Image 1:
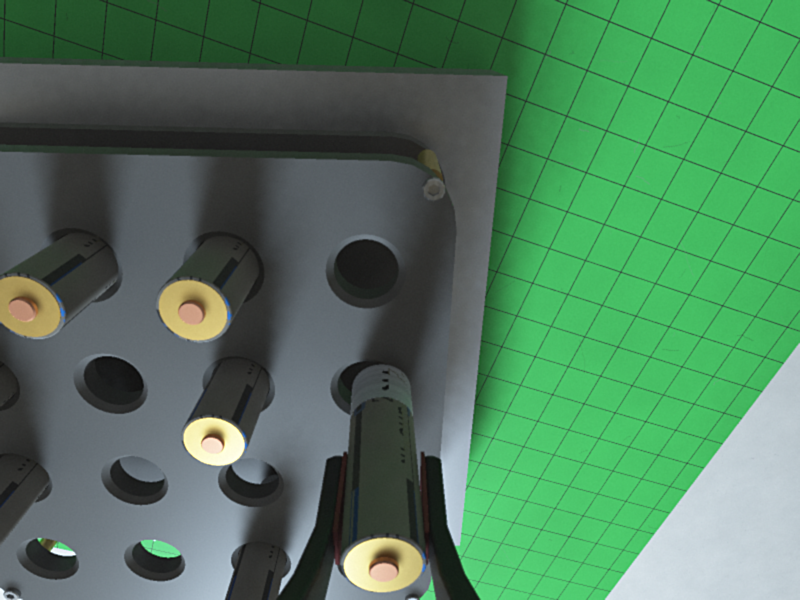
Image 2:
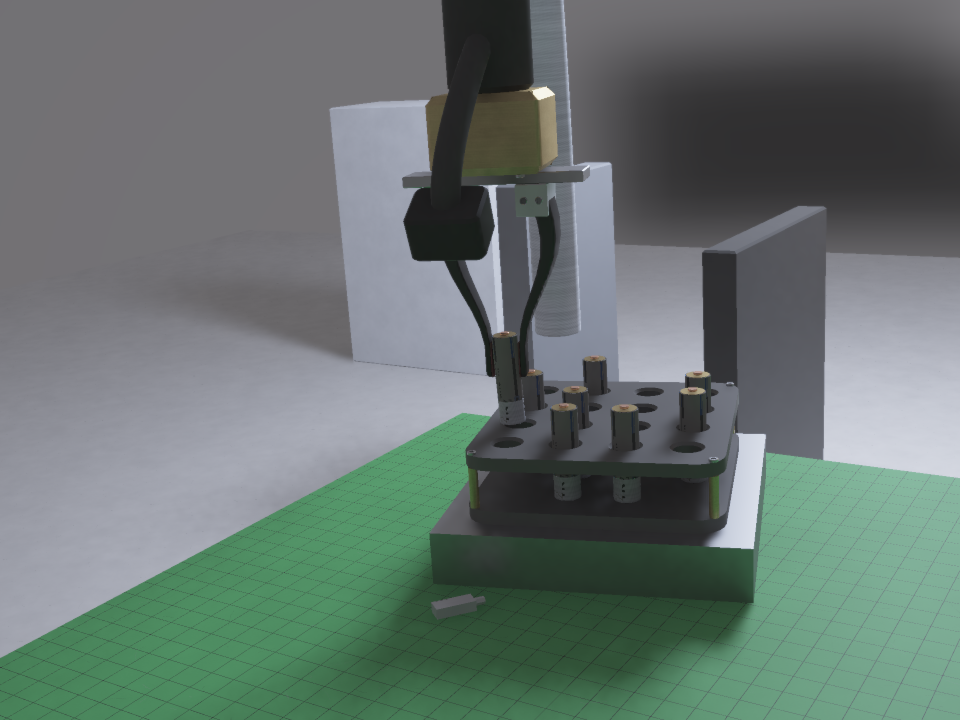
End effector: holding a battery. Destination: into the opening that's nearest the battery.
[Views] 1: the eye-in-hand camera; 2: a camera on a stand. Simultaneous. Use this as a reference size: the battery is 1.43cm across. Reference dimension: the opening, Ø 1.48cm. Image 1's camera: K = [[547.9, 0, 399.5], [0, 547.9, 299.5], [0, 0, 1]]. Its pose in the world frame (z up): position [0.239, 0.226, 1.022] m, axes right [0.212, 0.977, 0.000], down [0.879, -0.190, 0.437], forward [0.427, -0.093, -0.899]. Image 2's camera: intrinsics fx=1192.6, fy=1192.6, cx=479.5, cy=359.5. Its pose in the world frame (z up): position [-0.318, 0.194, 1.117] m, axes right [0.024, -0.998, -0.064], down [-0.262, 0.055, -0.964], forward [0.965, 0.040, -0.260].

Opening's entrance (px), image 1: (366, 389)
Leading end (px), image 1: (381, 388)
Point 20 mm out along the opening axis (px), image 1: (361, 443)
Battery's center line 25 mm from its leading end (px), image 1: (382, 459)
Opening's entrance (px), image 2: (520, 423)
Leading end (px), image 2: (512, 421)
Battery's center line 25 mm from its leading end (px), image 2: (508, 378)
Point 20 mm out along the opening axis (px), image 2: (518, 389)
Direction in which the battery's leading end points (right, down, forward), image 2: [0.10, 0.96, 0.25]
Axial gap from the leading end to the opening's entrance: 1.7 mm
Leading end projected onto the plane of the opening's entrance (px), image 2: (513, 424)
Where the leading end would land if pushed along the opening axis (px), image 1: (381, 384)
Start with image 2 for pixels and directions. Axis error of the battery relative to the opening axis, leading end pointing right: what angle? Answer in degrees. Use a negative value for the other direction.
2
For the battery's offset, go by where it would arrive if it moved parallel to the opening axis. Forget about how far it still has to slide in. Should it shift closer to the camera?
No
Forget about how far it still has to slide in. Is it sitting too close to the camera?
Yes
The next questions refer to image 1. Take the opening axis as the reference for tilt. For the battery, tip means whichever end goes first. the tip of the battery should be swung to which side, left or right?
right
